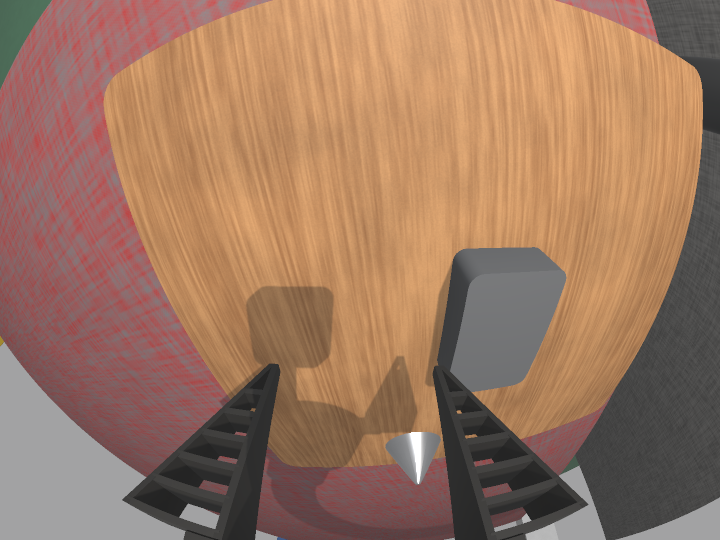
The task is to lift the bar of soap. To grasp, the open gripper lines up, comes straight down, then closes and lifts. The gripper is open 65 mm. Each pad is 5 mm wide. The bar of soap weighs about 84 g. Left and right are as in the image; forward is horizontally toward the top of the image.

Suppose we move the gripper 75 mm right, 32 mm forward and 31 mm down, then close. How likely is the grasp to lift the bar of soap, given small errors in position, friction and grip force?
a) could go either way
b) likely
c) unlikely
b

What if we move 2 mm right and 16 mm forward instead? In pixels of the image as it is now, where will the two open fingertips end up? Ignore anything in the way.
[276, 341] and [444, 342]

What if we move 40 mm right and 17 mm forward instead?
[375, 342] and [526, 335]

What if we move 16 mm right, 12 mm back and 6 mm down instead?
[321, 377] and [459, 375]

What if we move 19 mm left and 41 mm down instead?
[261, 308] and [382, 311]
